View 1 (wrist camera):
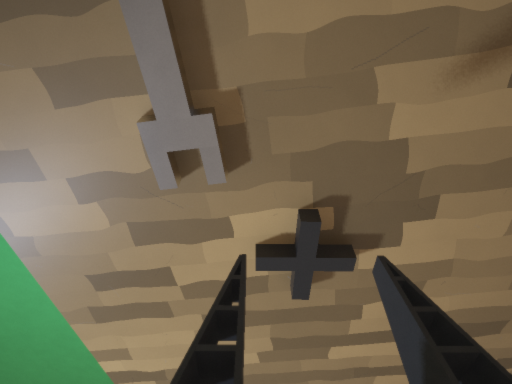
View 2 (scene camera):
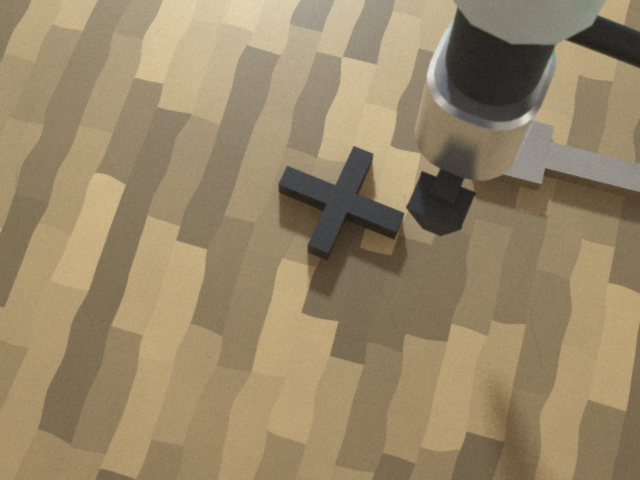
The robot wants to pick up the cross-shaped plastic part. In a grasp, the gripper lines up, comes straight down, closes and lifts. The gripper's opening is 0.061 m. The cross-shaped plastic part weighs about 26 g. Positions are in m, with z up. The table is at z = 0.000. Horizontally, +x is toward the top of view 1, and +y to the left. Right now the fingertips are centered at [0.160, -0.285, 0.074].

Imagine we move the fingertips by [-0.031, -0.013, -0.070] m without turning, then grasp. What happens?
It's held firmly, and lifts cleanly.

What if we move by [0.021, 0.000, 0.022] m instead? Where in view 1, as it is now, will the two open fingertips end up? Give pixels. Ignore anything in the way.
[244, 266] and [405, 267]

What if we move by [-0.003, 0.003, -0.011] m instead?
[241, 250] and [360, 251]

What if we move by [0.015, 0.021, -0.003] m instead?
[200, 234] and [334, 235]

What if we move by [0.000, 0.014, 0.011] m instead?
[213, 281] and [351, 282]

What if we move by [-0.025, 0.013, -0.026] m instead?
[226, 260] and [329, 261]

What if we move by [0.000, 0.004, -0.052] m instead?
[242, 200] and [341, 201]

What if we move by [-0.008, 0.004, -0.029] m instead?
[240, 235] and [348, 236]

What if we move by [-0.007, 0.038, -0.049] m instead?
[186, 211] and [284, 212]
